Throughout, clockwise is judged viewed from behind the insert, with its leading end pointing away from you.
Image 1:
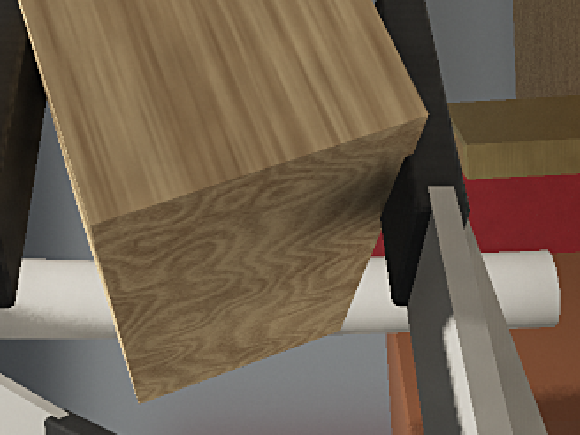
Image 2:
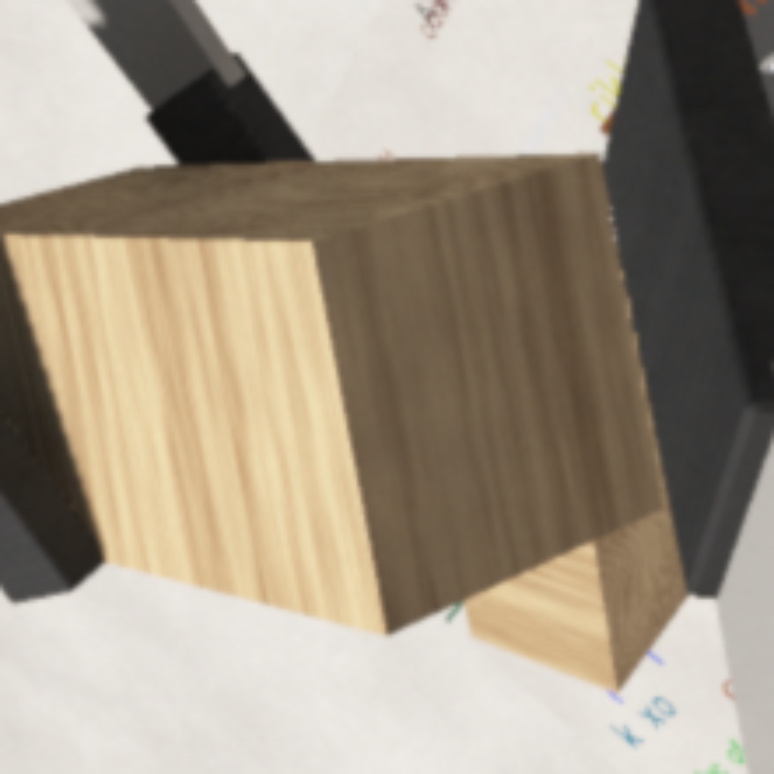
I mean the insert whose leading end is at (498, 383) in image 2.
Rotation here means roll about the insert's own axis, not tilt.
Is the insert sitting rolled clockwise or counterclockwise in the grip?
counterclockwise
